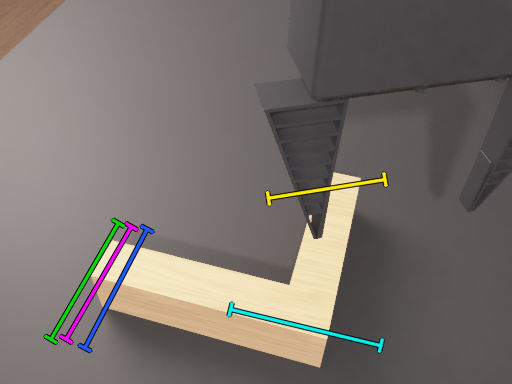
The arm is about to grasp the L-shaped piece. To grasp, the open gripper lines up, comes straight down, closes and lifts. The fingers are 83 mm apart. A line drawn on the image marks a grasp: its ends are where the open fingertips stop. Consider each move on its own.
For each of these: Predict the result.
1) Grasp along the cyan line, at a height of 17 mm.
A finger hits the L-shaped piece on the way in.
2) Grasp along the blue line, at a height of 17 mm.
It's held firmly, and lifts cleanly.
